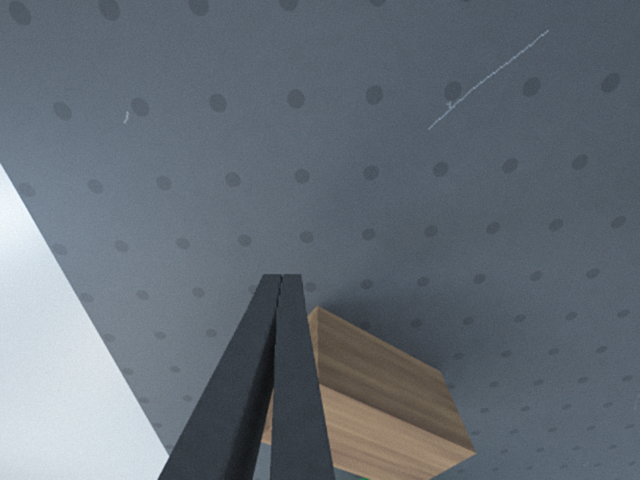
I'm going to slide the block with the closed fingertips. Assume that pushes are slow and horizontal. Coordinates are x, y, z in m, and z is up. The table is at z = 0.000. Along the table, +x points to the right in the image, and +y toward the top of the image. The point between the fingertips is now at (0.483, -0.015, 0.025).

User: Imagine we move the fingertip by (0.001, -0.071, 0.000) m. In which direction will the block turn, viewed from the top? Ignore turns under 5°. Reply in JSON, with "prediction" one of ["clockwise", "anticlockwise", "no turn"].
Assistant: {"prediction": "anticlockwise"}
